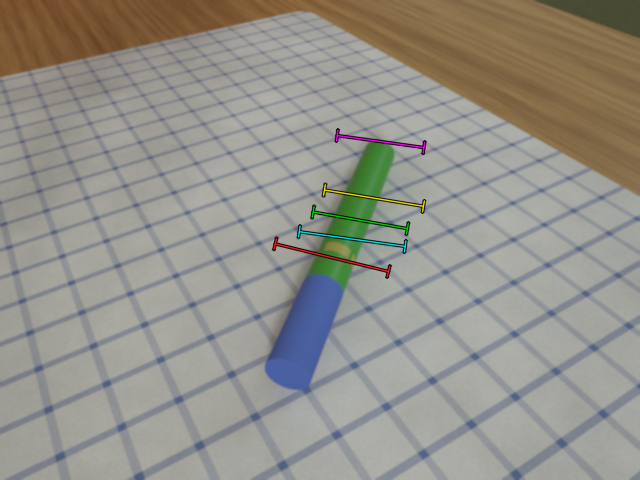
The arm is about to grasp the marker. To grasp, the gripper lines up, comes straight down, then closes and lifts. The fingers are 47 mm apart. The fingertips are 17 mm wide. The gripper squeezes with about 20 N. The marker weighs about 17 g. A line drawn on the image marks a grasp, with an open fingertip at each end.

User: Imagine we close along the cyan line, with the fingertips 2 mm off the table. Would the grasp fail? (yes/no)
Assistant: no
